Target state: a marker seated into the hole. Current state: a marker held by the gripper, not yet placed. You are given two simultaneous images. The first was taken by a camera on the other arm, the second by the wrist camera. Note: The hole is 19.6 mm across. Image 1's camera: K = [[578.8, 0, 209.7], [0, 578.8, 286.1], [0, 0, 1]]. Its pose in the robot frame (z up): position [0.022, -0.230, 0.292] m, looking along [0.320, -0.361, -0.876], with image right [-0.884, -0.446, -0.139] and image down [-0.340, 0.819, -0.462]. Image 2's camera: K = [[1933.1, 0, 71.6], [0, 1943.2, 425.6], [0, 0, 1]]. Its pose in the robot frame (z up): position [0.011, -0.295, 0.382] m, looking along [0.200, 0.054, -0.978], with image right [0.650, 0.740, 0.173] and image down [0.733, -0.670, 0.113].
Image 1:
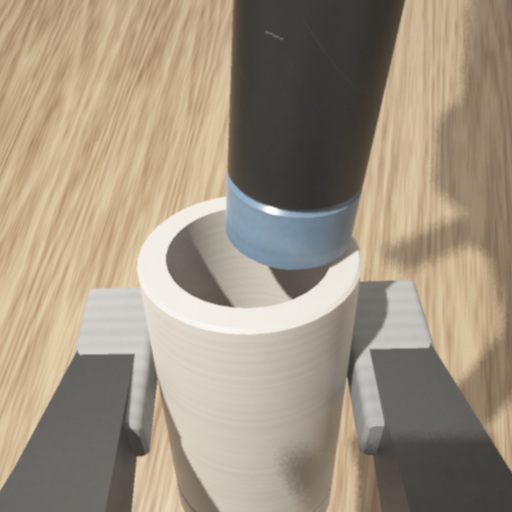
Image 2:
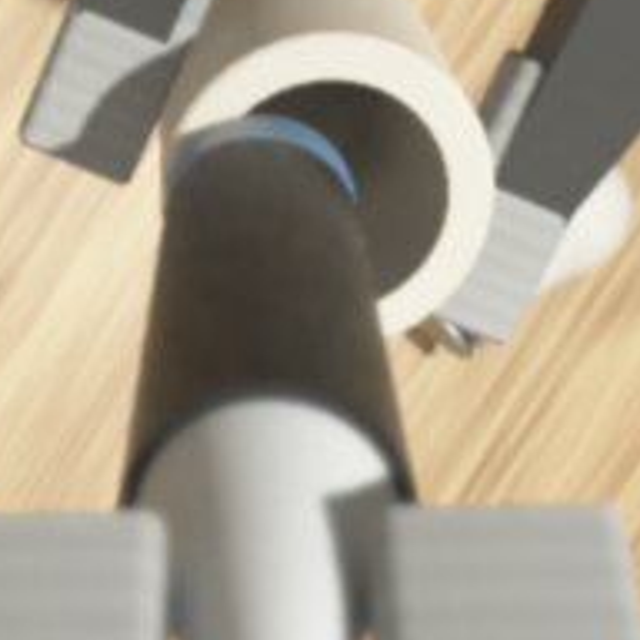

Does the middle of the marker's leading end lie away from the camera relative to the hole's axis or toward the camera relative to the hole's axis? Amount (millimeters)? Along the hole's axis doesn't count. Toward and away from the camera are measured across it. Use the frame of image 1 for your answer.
Away, 3 mm

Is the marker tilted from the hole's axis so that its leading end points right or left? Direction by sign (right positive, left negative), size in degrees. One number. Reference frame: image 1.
-4

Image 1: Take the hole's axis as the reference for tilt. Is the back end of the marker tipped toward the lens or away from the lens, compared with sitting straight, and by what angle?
Toward the lens, 3°

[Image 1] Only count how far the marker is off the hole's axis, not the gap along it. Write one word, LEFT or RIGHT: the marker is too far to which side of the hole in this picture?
RIGHT
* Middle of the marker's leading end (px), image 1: [287, 234]
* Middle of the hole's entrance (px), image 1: [247, 252]
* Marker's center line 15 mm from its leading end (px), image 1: [302, 118]
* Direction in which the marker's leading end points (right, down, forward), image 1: [-0.01, 0.73, 0.69]
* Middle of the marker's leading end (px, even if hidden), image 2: [259, 206]
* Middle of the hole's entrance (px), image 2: [326, 200]
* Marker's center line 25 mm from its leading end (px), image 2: [261, 298]
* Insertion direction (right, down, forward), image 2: [0.03, -0.42, 0.91]
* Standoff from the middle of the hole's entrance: 1 mm
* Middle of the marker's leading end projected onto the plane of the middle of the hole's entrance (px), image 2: [259, 203]
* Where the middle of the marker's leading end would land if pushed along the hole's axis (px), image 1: [286, 239]
